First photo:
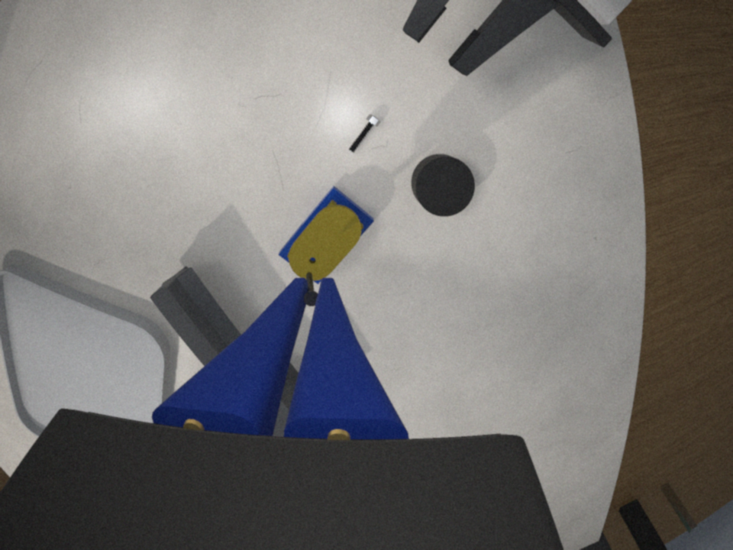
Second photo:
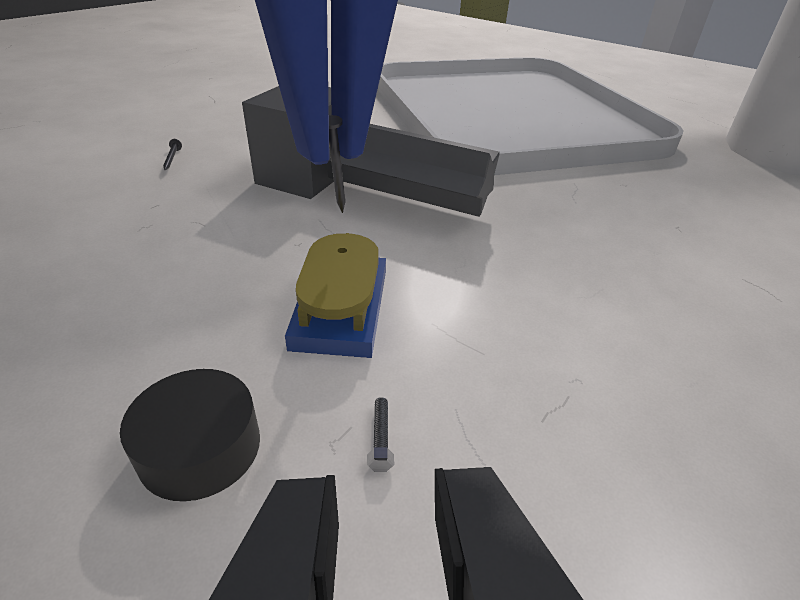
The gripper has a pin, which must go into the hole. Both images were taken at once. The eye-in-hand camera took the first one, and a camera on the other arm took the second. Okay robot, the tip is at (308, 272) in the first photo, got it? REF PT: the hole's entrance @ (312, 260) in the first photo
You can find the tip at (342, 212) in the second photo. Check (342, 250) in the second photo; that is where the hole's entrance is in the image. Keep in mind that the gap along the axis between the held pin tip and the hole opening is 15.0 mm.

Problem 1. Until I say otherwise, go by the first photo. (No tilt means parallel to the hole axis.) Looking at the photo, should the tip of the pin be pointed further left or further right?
It should be pointed further right.
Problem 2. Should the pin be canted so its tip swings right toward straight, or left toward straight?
Right
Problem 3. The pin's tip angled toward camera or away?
away
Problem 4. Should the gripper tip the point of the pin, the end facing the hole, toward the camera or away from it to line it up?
Toward the camera
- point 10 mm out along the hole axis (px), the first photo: (311, 267)
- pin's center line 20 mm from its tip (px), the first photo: (310, 287)
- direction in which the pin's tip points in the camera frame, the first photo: [-0.17, -0.34, 0.92]
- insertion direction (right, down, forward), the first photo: [-0.06, -0.39, 0.92]
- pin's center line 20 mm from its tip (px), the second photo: (335, 159)
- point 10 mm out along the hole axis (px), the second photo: (341, 226)
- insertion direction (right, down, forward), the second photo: [-0.04, 0.76, 0.64]
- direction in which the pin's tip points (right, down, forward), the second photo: [0.02, 0.69, 0.72]
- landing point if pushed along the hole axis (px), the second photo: (343, 249)
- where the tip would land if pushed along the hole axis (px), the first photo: (311, 260)
